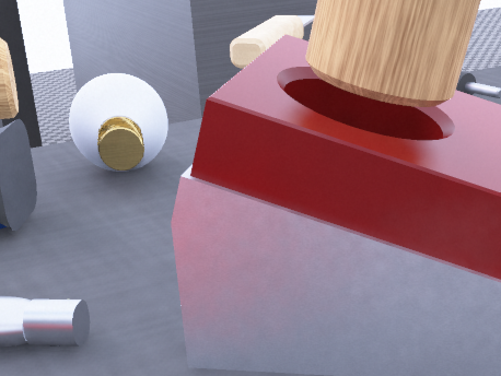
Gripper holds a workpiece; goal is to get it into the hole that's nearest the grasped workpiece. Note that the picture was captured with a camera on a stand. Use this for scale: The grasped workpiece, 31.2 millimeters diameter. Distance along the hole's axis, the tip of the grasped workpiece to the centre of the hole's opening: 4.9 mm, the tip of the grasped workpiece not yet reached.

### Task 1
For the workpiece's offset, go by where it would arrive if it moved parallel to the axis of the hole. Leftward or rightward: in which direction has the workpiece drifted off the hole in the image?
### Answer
Rightward

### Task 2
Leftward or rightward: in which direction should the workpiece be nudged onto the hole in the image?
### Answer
Leftward

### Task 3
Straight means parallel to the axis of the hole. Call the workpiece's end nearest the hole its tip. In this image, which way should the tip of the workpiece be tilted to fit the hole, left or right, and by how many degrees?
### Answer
Left, 3 degrees

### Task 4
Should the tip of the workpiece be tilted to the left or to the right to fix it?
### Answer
The tip should be tilted to the left.

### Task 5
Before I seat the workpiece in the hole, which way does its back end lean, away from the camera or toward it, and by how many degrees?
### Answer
Away from the camera, by 3 degrees.

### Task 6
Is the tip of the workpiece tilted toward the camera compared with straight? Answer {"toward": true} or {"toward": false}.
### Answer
{"toward": true}

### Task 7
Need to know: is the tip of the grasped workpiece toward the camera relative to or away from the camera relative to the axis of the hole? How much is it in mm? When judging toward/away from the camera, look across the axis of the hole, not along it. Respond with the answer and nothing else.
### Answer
toward, 2.8 mm

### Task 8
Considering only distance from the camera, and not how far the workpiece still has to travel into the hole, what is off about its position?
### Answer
It is too close to the camera
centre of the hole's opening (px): [366, 101]
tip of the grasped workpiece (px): [377, 84]
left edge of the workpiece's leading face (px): [313, 67]
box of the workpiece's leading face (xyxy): [313, 63, 441, 107]
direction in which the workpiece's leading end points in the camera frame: [-0.23, 0.87, 0.43]
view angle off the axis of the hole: 74°
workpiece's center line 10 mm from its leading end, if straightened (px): [392, 37]
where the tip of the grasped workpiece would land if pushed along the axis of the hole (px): [371, 106]
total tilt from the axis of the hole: 4°
